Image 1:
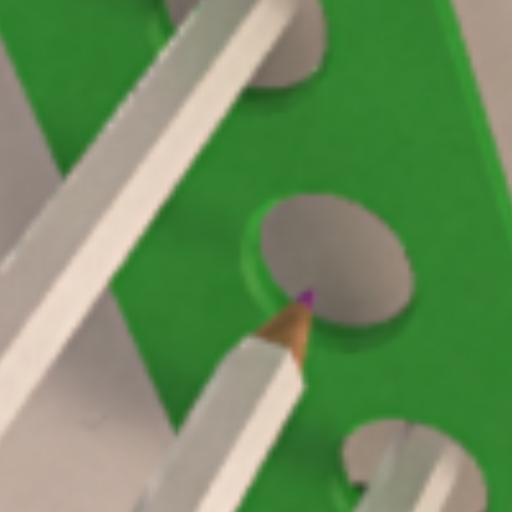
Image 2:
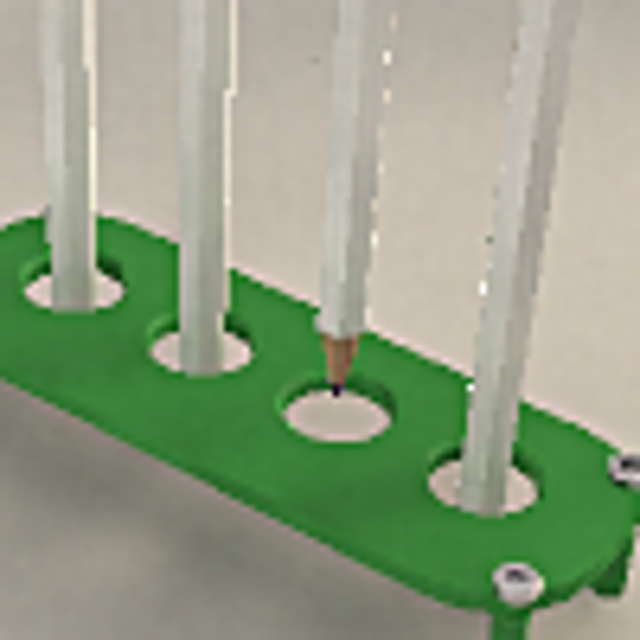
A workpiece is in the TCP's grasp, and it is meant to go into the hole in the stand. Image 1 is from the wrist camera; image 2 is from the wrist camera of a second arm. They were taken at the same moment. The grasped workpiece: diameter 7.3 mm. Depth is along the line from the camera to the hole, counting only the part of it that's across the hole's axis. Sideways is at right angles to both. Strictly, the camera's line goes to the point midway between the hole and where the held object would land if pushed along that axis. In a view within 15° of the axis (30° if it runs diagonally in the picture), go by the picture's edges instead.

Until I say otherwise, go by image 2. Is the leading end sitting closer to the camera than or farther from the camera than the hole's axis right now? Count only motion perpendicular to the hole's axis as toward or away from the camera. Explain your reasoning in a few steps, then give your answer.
Image 2: leading end at [336, 396], hole at [337, 405]
Image 1: leading end at [310, 292], hole at [328, 273]
Let g be the gap along the axis, d the offset away from image 2's camera, and s the offset to the right in image 2
s ≈ -0.3 mm
In image 2 it looks 1.2 mm out along the axis: 0.81 g + 0.59 d = 1.2
In image 1 it looks 2.2 mm out along the axis: 0.63 g - 0.76 d + 0.17 s = 2.2
Solving: g = 2.3 mm, d = -1.1 mm
Answer: closer
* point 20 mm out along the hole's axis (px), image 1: [251, 404]
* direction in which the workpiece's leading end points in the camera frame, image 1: [0.30, -0.69, 0.66]
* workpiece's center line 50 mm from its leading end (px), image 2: [362, 64]
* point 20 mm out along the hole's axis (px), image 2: [347, 284]
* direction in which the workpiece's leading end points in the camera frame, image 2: [-0.06, 0.75, 0.66]
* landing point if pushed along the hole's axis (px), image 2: [335, 409]
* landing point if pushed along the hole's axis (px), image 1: [318, 278]

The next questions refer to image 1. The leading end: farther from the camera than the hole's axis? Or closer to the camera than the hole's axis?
farther
